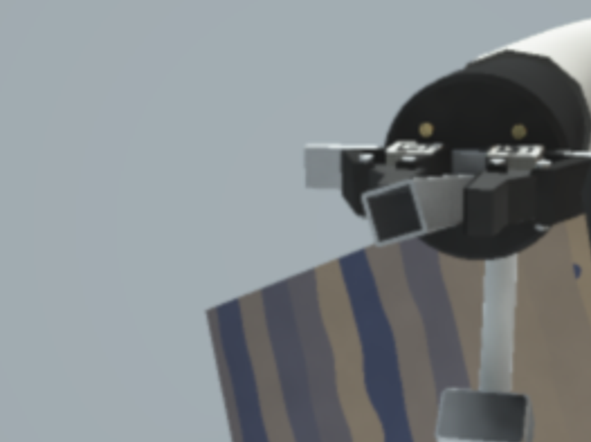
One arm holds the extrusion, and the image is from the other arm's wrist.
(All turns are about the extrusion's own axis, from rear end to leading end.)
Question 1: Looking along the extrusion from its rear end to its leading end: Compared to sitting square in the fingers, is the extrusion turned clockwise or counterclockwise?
Clockwise
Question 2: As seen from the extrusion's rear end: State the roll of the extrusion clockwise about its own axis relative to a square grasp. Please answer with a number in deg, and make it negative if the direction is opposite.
19
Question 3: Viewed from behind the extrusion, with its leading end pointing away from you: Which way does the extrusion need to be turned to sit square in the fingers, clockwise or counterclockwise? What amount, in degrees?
19° counterclockwise
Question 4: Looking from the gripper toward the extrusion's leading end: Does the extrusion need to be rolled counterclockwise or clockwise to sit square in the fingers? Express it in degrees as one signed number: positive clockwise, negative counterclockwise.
-19
